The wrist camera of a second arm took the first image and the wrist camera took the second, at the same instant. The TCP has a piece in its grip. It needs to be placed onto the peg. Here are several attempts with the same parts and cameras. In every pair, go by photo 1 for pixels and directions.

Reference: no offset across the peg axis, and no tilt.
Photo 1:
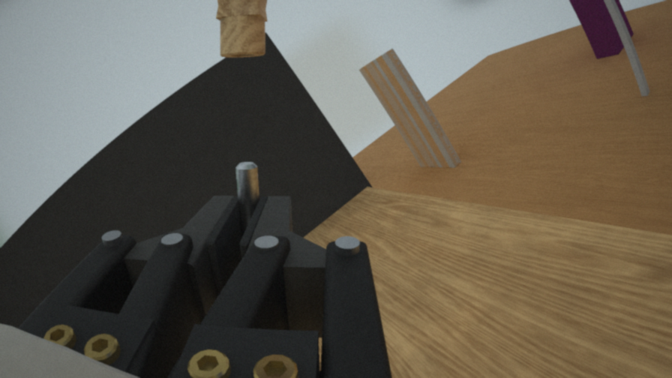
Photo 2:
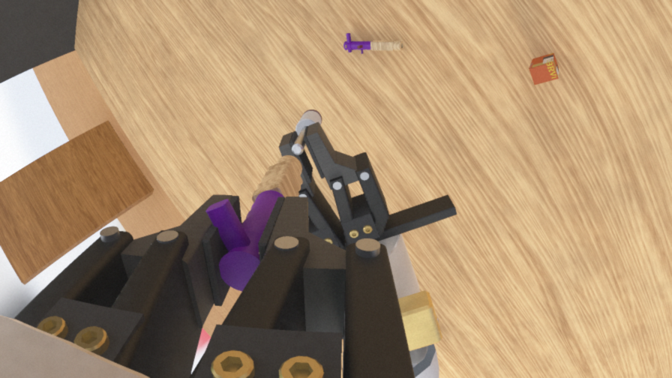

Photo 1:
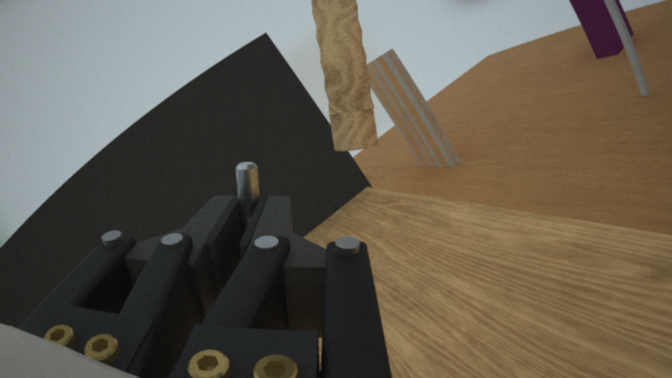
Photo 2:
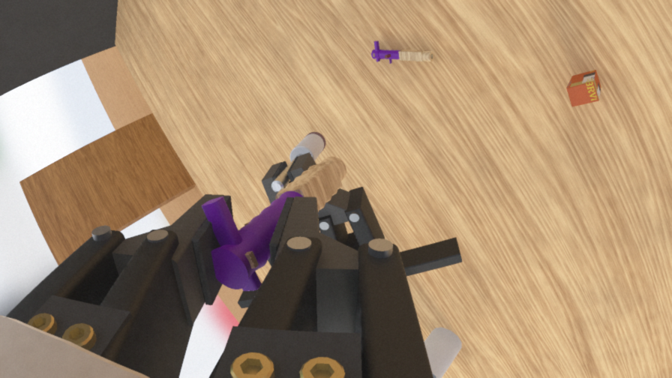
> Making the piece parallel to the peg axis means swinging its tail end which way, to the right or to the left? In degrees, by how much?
Right, 9 degrees
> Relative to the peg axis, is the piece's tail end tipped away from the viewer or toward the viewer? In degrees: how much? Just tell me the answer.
Away, 4 degrees
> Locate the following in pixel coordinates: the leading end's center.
(356, 147)

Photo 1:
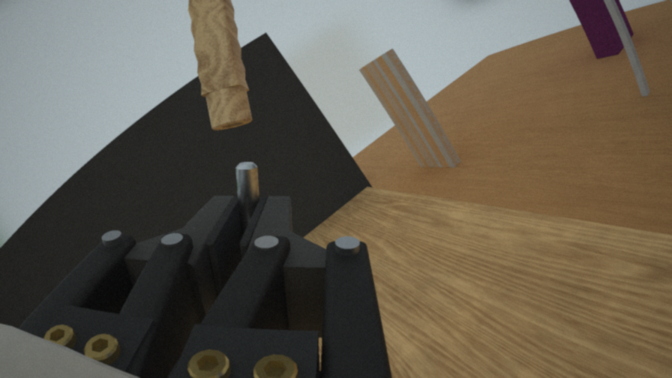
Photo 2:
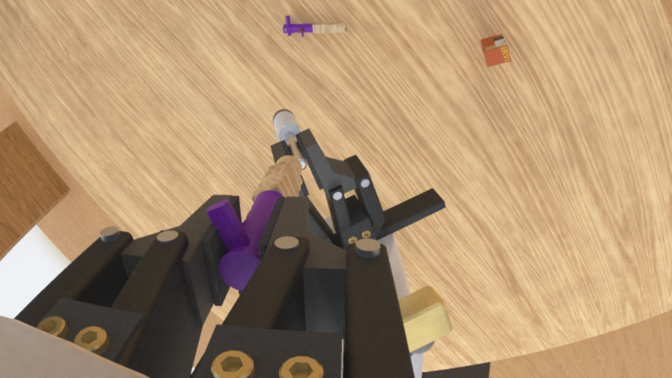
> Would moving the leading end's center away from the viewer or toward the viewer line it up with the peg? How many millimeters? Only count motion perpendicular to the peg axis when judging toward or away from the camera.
Toward, 6.4 mm
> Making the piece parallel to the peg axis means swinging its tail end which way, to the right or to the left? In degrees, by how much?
Right, 9 degrees
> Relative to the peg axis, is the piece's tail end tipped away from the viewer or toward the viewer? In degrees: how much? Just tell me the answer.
Away, 13 degrees
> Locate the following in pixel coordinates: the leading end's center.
(232, 125)

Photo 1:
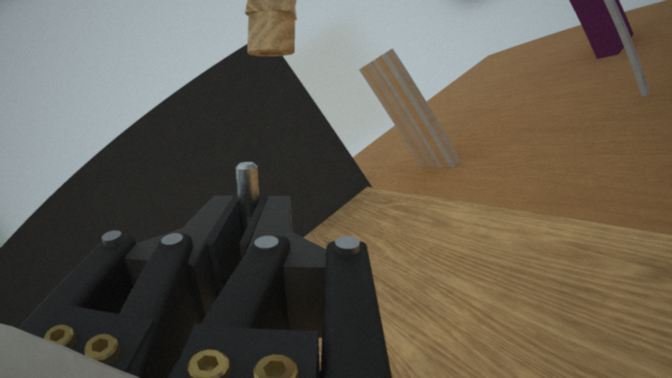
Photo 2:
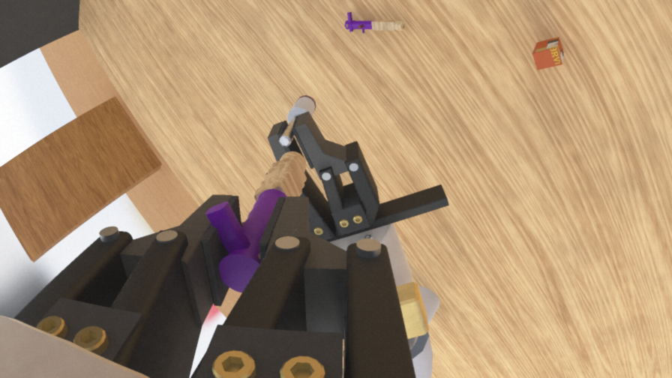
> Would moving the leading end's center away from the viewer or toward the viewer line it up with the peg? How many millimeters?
Away, 4.8 mm
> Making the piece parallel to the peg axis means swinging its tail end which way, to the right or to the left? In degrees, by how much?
Left, 1 degree
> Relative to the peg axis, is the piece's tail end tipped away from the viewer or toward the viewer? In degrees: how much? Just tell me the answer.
Away, 2 degrees
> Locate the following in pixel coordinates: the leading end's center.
(271, 53)
